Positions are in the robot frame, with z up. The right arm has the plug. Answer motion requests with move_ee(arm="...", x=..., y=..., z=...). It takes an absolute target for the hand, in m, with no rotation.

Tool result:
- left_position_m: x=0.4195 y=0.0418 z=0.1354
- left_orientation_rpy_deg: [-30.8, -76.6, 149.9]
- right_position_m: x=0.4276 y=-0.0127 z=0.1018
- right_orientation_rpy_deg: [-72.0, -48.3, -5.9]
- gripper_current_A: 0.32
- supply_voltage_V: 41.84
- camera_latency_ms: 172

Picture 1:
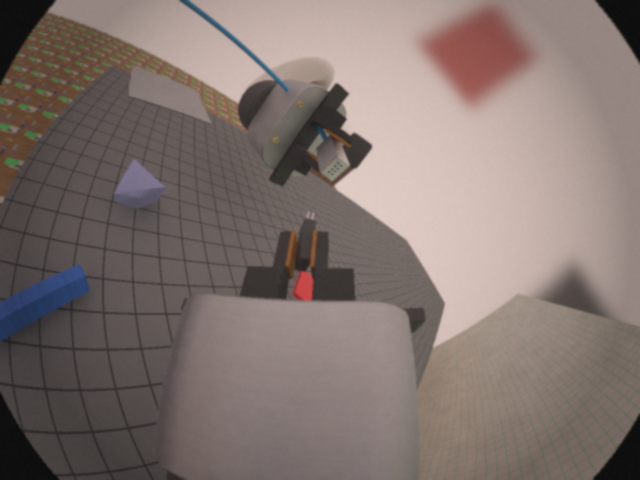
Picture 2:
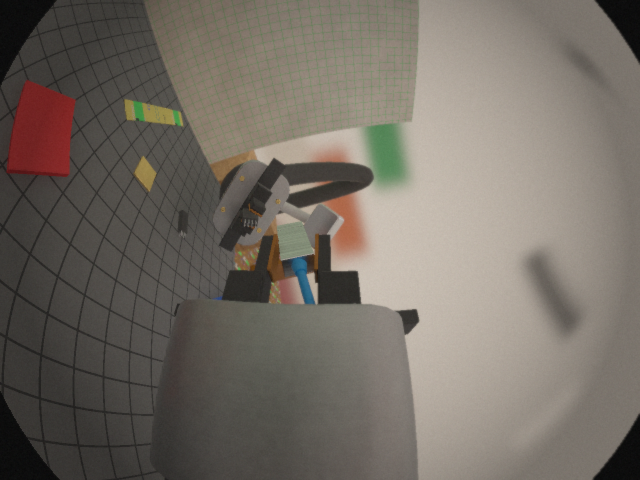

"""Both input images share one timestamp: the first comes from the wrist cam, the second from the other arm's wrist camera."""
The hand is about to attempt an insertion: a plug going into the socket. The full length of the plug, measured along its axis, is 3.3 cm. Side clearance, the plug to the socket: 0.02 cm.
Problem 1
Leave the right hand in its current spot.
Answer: move_ee(arm="right", x=0.4276, y=-0.0127, z=0.1018)
